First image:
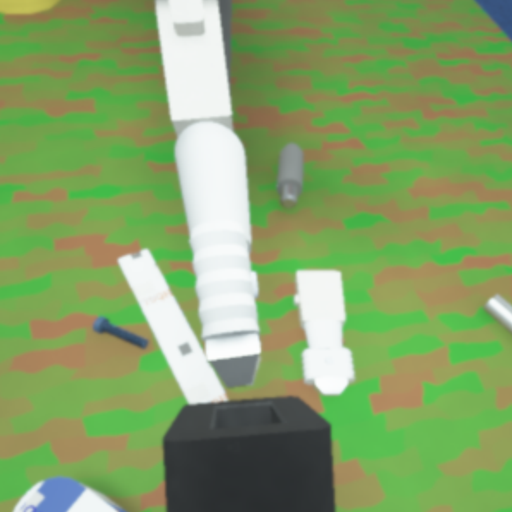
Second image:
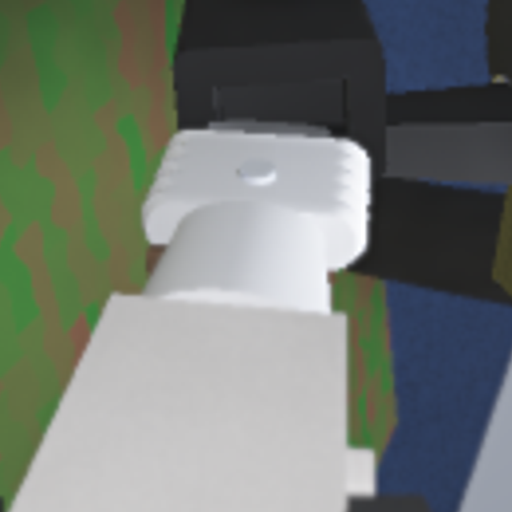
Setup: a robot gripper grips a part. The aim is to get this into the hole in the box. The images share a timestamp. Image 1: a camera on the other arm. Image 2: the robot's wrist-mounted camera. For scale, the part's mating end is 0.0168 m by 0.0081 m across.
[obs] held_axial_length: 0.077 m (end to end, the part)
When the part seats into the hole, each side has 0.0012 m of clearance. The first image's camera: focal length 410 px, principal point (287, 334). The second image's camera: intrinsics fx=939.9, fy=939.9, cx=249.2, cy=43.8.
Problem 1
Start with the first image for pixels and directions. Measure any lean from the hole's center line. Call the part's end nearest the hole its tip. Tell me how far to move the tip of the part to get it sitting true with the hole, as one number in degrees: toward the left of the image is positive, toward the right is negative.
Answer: 4°
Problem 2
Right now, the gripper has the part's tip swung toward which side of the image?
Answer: Right
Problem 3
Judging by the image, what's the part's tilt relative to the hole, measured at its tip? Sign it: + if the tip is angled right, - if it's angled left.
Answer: 4°
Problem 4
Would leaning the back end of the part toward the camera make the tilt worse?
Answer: No
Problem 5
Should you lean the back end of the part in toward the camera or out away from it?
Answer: toward
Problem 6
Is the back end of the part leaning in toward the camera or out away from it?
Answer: away
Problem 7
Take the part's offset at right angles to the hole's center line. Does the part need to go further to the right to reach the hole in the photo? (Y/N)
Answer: Y
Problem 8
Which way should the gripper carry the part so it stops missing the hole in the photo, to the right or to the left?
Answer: It should carry it to the right.
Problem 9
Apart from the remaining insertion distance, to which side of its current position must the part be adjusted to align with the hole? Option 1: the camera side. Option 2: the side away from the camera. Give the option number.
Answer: 1
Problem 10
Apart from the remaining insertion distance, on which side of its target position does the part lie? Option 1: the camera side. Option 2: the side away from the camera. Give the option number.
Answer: 2
